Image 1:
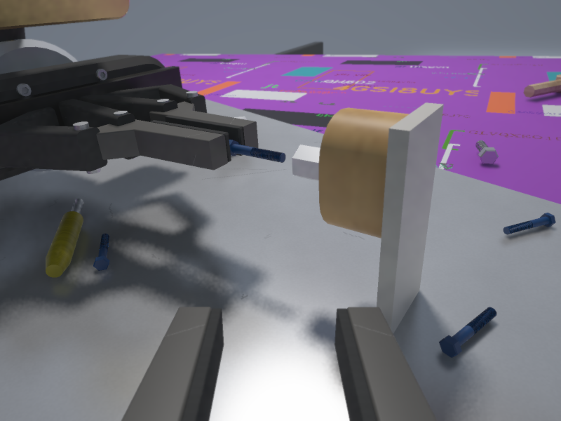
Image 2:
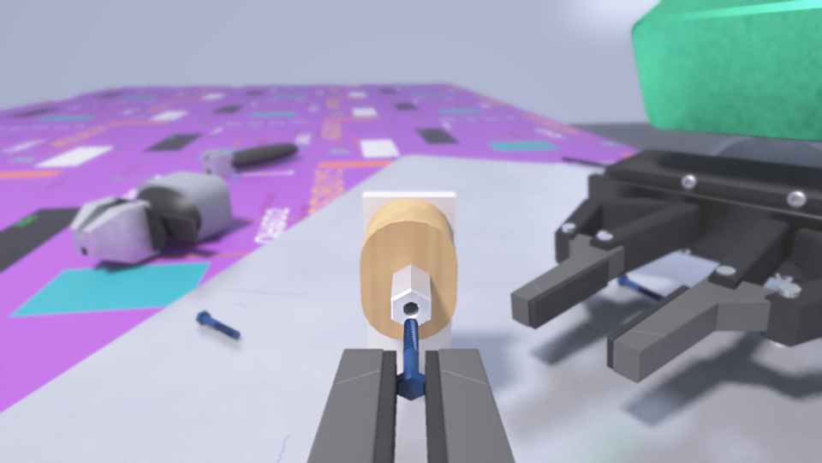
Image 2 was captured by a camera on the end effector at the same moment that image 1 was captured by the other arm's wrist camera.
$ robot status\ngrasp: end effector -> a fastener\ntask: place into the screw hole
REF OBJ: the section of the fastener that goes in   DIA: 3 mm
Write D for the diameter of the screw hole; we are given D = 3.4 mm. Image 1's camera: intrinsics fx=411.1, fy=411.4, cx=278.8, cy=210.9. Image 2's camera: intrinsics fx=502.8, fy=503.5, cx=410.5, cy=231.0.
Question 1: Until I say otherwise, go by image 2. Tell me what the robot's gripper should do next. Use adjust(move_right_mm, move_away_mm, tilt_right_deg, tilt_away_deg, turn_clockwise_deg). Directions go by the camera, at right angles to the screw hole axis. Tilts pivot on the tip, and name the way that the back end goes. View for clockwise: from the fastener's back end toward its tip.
adjust(0.0, 0.0, 0, 0, 0)
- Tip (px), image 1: (283, 157)
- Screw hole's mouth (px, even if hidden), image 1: (299, 161)
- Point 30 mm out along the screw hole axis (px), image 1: (221, 146)
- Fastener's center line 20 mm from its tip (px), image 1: (231, 147)
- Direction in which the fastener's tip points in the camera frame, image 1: [0.82, 0.23, -0.52]
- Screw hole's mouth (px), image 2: (411, 310)
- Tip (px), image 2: (410, 323)
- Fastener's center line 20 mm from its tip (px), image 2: (410, 385)
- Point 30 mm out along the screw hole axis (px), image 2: (410, 403)
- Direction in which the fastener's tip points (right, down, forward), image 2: [0.00, -0.35, 0.94]
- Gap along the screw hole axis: 6 mm
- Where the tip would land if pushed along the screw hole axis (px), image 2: (411, 309)
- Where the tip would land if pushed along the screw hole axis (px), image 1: (299, 161)
